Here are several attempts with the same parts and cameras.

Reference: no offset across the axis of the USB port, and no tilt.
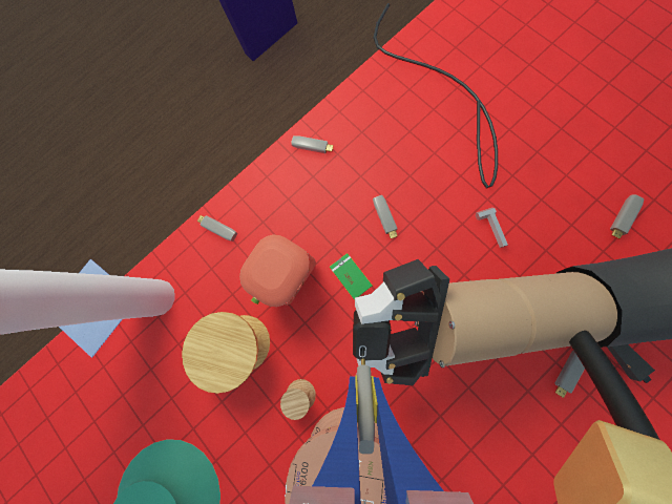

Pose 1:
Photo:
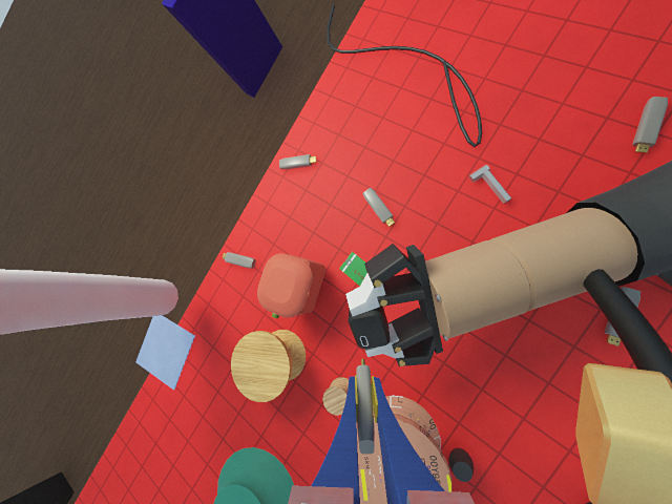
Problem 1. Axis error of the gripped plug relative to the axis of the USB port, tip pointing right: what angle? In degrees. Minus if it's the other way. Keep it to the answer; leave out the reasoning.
-3
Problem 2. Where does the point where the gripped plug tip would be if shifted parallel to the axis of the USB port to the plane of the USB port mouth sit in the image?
[363, 338]

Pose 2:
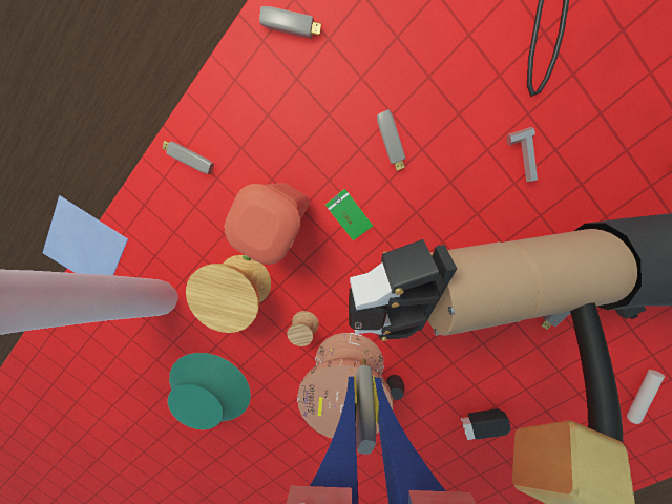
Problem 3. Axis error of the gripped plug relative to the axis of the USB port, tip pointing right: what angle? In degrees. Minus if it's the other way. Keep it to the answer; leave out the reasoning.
-1
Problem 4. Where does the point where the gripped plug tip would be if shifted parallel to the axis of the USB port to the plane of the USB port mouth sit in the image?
[362, 328]

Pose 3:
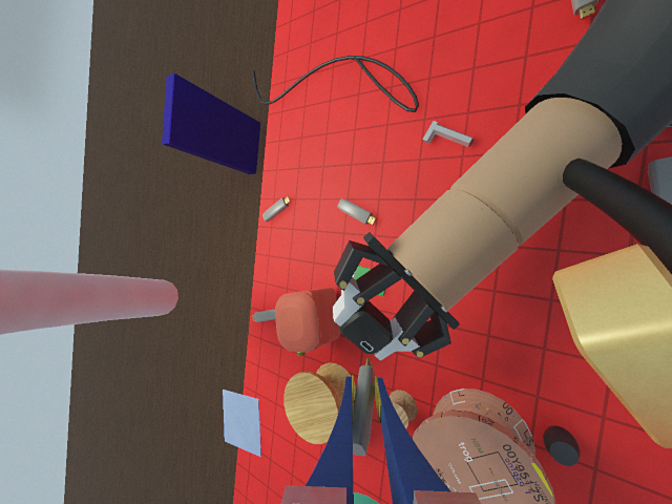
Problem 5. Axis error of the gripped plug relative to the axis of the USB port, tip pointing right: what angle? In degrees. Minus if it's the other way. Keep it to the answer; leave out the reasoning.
8
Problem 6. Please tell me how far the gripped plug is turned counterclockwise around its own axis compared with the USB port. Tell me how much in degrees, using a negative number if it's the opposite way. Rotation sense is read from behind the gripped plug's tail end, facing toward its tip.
-28
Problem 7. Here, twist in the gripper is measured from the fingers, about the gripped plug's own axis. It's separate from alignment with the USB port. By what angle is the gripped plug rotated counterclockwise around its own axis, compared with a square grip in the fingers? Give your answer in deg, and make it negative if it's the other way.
19
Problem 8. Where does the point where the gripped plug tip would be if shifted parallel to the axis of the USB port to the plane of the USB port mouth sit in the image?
[369, 348]

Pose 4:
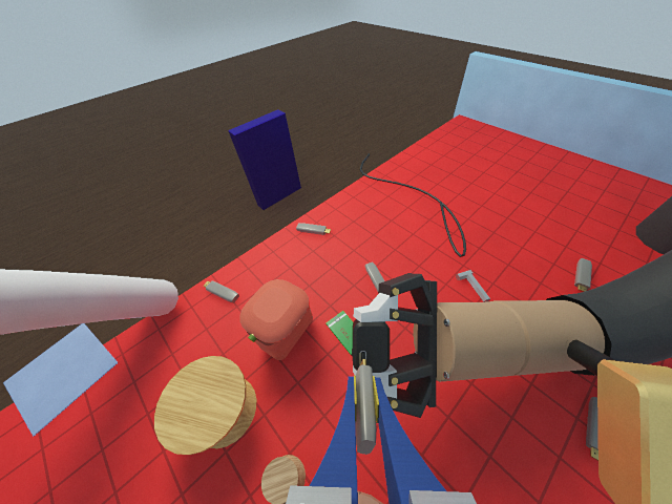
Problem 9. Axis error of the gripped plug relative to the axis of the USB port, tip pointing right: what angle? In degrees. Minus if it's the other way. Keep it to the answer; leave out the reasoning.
8
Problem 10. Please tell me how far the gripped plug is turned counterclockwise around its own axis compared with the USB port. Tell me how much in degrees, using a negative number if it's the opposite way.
-15
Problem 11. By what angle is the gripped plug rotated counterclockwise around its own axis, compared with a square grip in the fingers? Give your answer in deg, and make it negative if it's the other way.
-15
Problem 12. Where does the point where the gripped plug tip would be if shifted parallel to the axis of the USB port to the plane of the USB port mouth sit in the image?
[362, 360]

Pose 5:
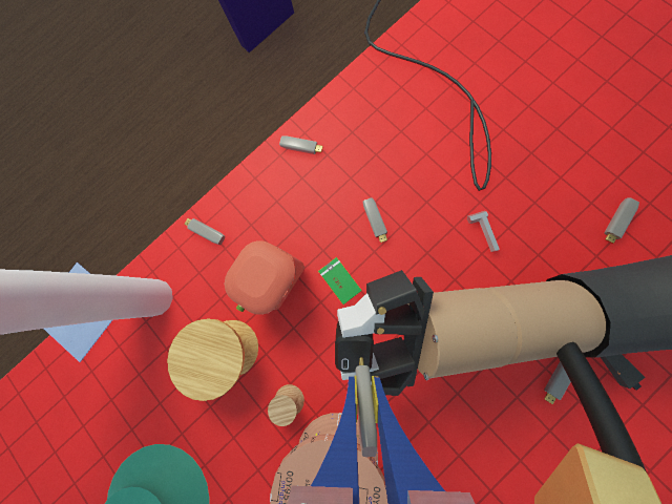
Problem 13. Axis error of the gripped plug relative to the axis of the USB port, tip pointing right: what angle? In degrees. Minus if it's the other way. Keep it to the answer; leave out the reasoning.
-3
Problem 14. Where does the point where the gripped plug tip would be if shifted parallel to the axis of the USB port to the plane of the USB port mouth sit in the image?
[361, 357]

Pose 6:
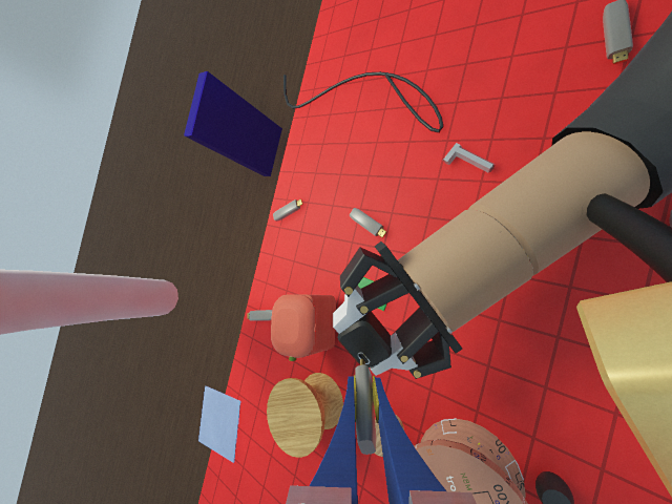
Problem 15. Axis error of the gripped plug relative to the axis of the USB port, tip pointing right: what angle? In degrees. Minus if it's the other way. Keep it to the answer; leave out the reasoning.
-6
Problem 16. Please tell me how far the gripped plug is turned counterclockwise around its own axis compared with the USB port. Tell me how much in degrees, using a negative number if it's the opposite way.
-23
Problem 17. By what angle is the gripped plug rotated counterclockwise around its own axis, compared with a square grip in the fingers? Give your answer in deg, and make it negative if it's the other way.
16
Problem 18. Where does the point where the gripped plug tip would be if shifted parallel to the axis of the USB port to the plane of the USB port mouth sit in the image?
[363, 360]

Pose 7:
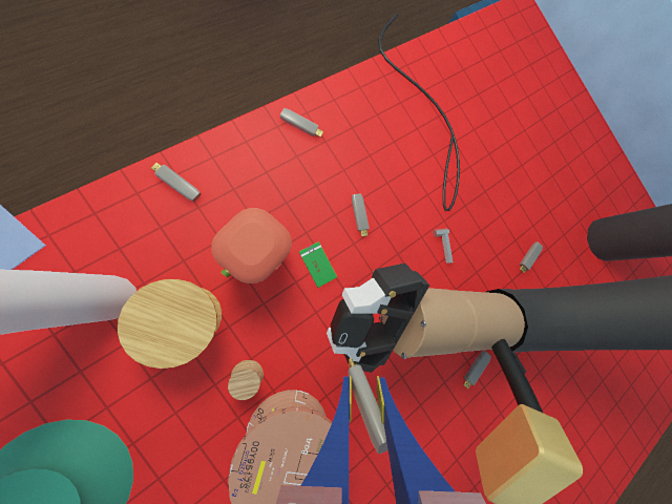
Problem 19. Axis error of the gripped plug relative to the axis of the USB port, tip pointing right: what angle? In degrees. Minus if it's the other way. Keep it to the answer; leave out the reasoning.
-10
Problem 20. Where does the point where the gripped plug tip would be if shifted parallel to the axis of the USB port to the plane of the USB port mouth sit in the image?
[344, 334]
